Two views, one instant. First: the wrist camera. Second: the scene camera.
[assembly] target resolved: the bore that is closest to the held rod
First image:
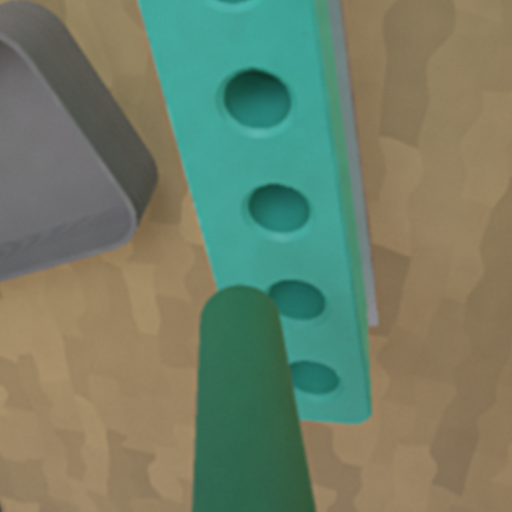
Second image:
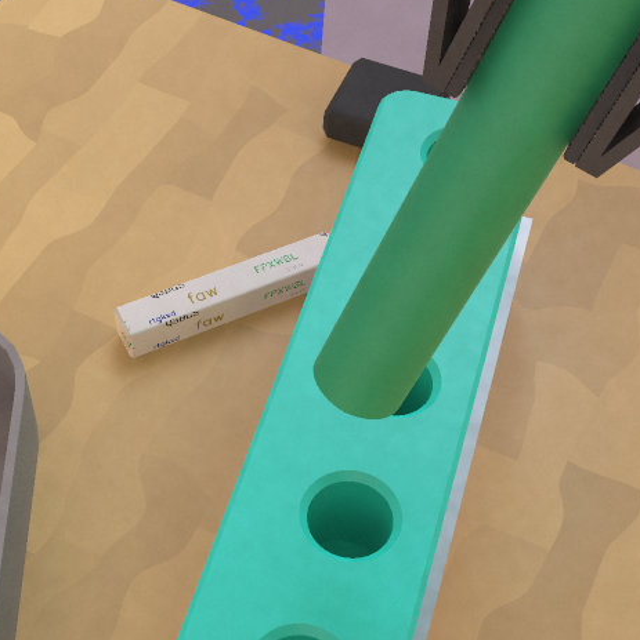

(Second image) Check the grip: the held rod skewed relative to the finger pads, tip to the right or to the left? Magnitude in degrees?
0 degrees
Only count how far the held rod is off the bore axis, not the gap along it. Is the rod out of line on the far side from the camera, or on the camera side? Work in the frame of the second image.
On the far side from the camera, 5.6 mm.
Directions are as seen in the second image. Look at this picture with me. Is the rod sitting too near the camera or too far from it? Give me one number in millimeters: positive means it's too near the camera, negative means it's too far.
-5.6 mm
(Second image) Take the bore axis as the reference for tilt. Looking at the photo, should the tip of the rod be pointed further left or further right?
It should be pointed further right.
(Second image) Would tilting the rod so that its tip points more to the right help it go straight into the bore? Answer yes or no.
yes
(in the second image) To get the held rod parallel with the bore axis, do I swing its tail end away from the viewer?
No
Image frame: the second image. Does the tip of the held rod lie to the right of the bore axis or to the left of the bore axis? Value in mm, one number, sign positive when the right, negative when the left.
-2.9
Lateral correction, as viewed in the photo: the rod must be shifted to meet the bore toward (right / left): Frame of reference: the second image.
Right
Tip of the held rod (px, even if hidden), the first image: (239, 319)
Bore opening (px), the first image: (277, 213)
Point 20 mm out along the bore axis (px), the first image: (269, 269)
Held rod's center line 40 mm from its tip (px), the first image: (252, 497)
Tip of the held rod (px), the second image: (355, 386)
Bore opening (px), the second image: (350, 515)
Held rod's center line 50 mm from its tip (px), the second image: (477, 182)
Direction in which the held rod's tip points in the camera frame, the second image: [-0.32, 0.69, 0.65]
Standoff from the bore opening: 38.7 mm
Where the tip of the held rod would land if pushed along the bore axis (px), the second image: (340, 489)
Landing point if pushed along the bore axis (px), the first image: (262, 199)
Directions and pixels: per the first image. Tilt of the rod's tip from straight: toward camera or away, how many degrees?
Away, 19°
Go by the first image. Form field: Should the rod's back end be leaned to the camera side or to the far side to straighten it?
The back end should be leaned 19° to the far side.
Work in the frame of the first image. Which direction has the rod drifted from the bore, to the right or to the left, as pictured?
It has drifted to the left.
